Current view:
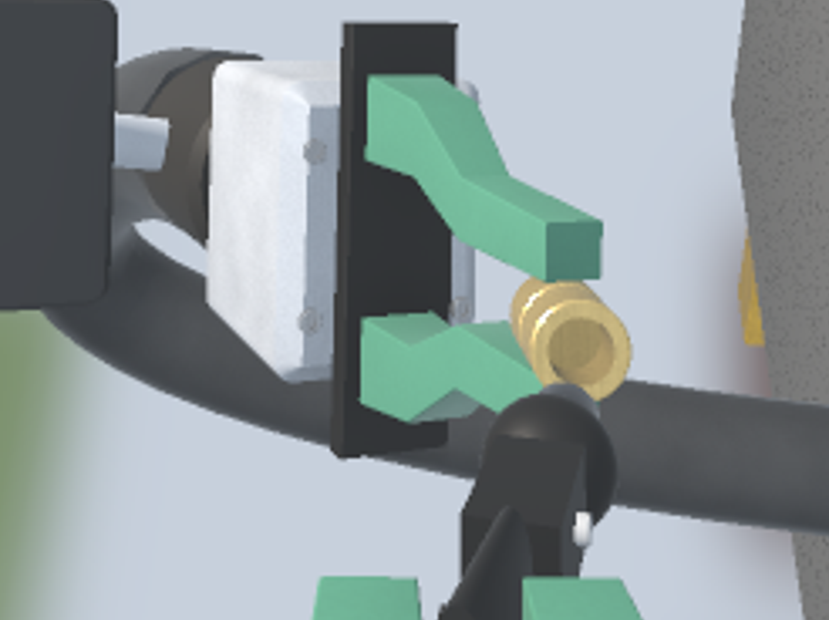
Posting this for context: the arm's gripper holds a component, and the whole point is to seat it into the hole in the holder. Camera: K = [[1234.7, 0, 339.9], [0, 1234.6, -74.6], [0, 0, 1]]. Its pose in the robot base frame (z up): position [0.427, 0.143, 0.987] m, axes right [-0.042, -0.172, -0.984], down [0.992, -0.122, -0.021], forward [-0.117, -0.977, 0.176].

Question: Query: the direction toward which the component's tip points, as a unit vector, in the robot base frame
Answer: [-0.12, -0.98, -0.13]
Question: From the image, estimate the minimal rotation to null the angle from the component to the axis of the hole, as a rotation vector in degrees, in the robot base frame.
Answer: [-17, 1, 6]
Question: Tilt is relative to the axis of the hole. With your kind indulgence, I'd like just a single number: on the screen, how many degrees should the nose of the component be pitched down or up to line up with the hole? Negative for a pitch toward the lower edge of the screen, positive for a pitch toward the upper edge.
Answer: -5°
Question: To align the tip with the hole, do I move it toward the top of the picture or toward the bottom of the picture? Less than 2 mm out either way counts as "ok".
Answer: Up
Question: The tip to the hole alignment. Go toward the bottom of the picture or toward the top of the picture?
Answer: Up
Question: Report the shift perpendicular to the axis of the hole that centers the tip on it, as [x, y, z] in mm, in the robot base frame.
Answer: [-5.3, -0.6, -4.1]
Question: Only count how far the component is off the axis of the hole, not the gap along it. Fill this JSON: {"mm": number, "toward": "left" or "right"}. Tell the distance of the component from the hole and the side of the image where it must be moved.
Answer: {"mm": 4, "toward": "right"}
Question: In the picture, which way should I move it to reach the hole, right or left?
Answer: right
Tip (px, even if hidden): [565, 415]
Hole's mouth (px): [581, 352]
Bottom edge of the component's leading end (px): [566, 448]
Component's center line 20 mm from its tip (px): [544, 480]
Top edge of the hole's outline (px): [580, 317]
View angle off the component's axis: 22°
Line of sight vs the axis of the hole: 17°
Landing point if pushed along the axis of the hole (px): [550, 389]
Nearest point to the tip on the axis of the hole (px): [598, 375]
